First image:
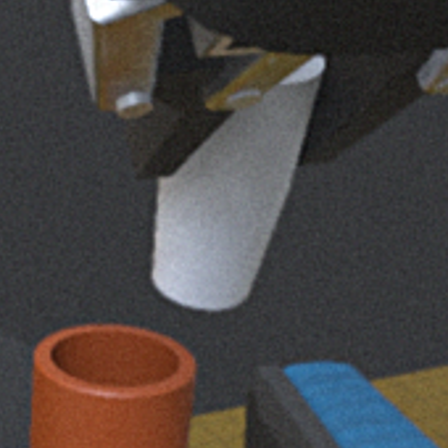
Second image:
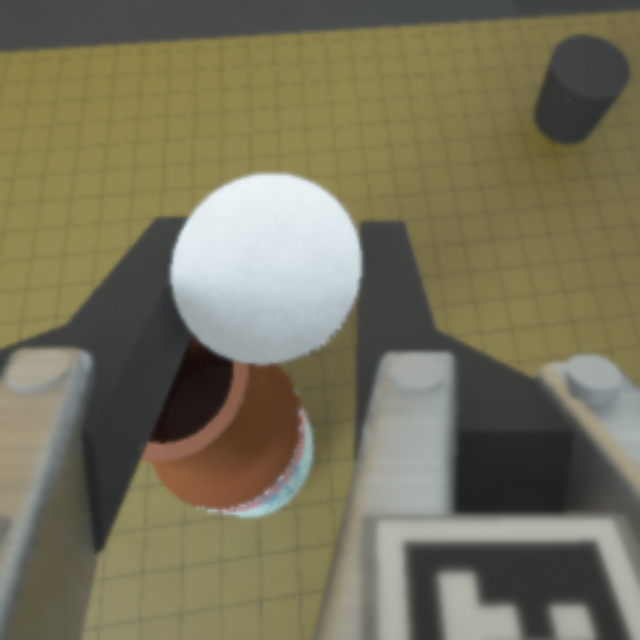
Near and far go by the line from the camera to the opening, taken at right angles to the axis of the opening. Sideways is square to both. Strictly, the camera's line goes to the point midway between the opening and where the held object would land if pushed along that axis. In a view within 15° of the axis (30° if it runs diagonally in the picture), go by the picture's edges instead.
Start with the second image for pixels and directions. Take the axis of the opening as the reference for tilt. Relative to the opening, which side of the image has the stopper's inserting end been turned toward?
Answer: Right

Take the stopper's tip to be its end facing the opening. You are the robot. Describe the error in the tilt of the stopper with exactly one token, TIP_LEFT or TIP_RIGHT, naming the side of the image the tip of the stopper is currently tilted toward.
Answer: TIP_RIGHT

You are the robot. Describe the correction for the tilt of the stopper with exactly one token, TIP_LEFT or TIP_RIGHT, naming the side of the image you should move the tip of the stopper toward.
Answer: TIP_LEFT

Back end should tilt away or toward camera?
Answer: away

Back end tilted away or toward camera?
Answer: toward

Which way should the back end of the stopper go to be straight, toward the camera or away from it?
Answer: Away from the camera, by 10°.

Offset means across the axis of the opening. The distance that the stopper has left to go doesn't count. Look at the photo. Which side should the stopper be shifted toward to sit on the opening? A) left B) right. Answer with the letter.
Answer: A

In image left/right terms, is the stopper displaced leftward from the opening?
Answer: No

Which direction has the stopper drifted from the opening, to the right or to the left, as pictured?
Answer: It has drifted to the right.
